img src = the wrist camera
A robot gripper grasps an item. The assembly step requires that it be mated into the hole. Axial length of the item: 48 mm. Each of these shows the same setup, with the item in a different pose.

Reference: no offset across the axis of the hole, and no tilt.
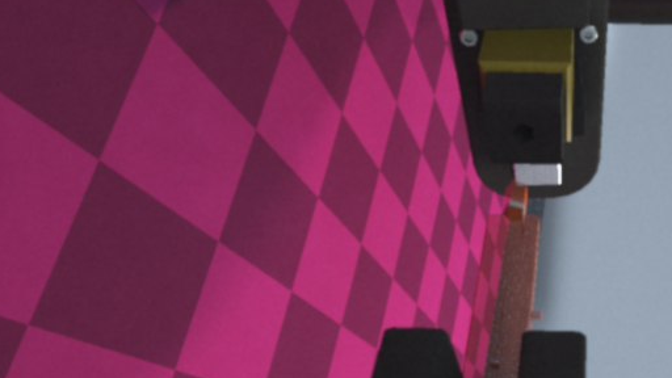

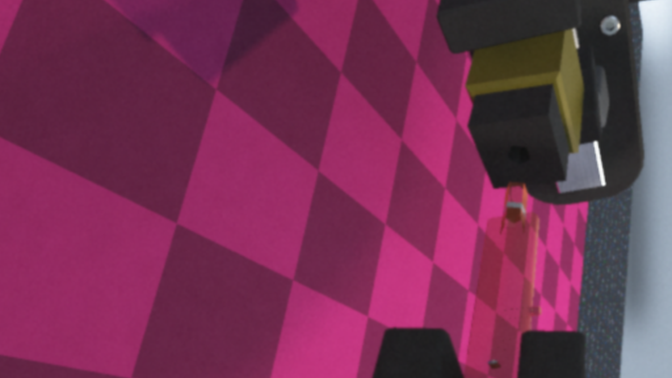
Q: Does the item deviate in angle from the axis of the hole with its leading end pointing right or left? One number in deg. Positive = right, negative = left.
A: -1.9
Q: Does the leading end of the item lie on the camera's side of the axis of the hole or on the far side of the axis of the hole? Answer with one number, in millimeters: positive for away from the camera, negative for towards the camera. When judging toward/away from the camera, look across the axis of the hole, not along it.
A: 1.6
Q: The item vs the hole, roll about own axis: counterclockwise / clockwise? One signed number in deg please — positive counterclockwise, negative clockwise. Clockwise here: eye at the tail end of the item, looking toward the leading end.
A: 0.9
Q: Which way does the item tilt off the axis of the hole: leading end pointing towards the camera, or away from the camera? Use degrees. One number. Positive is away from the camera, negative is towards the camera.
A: 2.6
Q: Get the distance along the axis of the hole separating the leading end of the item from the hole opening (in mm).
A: 6.9 mm

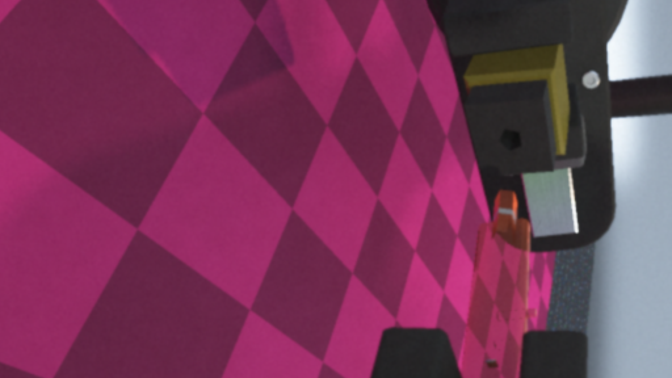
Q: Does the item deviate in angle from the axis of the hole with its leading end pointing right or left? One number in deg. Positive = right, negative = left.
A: -5.7
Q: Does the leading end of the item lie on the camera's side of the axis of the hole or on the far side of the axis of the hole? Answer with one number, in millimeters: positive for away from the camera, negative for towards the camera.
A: 4.2
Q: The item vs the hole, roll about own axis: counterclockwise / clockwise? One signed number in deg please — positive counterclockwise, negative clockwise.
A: 1.1
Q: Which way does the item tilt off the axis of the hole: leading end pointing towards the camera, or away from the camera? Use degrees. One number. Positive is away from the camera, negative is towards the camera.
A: -5.1
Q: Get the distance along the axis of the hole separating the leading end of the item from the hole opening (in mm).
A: 12.1 mm

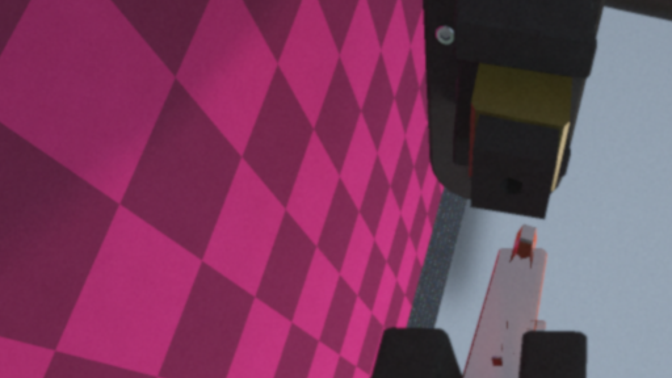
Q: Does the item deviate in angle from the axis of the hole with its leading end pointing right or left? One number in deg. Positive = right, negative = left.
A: 3.9
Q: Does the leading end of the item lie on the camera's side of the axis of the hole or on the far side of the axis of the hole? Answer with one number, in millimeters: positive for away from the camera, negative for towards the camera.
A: 6.9
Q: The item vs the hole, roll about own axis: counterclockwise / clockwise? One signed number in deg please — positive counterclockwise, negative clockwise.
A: 13.0
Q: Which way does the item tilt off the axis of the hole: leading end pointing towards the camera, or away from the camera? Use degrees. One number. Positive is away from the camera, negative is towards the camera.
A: 18.0
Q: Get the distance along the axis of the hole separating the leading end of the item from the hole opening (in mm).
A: 4.0 mm

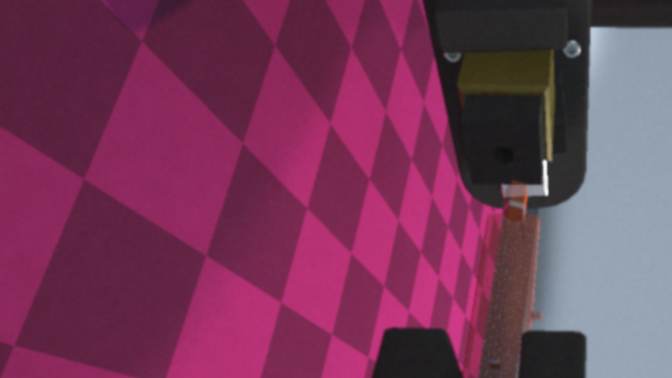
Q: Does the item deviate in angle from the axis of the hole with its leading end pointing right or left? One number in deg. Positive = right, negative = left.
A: 0.7
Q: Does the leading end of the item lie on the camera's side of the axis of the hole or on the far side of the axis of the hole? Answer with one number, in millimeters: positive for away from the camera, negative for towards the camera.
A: -3.7
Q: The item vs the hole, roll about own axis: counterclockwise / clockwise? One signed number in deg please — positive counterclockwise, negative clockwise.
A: 0.0
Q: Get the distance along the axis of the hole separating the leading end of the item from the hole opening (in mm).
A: 12.8 mm

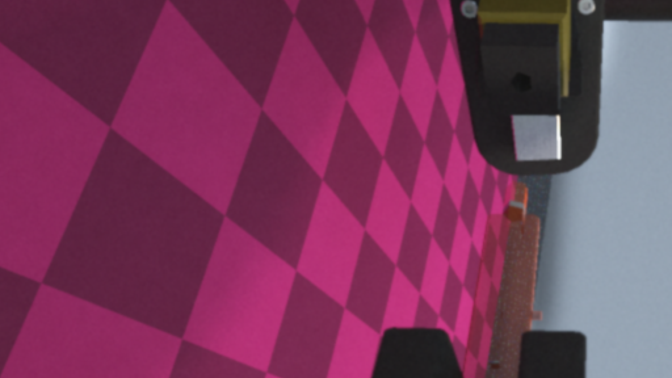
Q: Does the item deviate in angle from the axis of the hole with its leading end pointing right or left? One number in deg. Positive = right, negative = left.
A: -0.2
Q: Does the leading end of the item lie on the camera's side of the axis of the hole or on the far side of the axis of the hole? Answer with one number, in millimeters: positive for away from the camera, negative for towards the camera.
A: 3.4
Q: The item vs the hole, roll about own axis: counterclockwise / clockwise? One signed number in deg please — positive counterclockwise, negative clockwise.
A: -0.4
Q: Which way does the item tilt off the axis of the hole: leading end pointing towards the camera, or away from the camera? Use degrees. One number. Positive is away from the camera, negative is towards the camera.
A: -0.5
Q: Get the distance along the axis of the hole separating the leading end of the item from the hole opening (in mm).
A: 26.1 mm
